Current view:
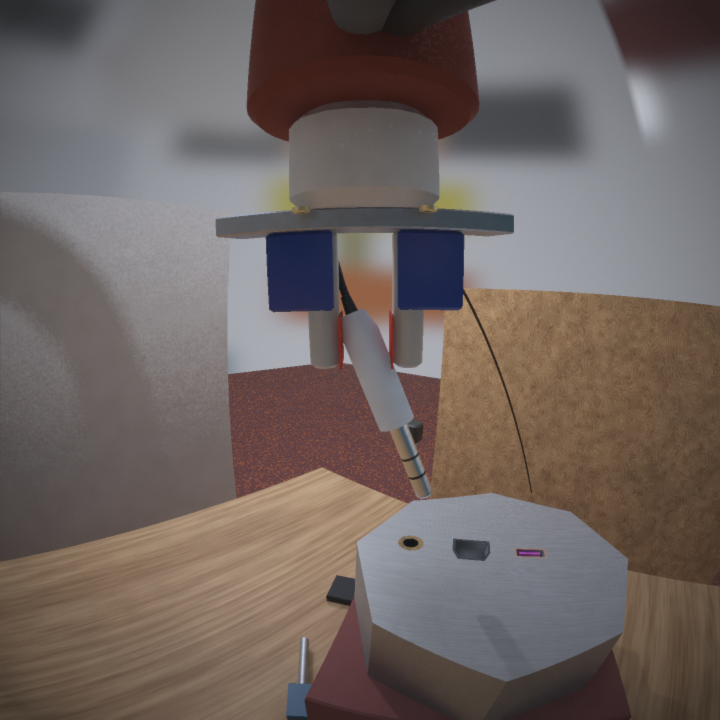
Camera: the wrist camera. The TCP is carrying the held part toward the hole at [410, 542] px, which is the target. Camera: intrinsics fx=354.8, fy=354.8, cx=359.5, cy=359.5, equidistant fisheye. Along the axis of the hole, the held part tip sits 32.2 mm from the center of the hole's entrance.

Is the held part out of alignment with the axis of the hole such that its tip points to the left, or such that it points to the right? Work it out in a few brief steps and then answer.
Tip at (425, 494)
50 mm back along its center line: (374, 368)
If it were straight, that would be at (437, 357)
The difference has a component of 62.0 px to the left
At about 3.07 px/mm, that's 62.0 / 3.07 = 20.2 mm
Its top leans asin(20.2 / 50) = 24° that way, so its tip points to the right
Final answer: right
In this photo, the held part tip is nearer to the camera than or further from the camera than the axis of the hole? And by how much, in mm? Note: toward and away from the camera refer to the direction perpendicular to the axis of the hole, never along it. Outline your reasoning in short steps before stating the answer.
Tip at (425, 494), hole at (410, 542)
Gap along the axis ≈ 32.2 mm
Pushed straight in, it lands at (416, 562)
Its miss has a component of 18.5 px nearer to the camera
Scale that way ≈ 1.42 px/mm
Offset = 18.5 / 1.42 = 13.0 mm
Final answer: 13.0 mm nearer
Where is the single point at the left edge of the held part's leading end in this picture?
(419, 496)
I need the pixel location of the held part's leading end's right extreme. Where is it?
(431, 493)
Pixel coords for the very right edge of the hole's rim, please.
(418, 543)
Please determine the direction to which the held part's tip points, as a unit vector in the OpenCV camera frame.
[0.38, 0.92, 0.10]
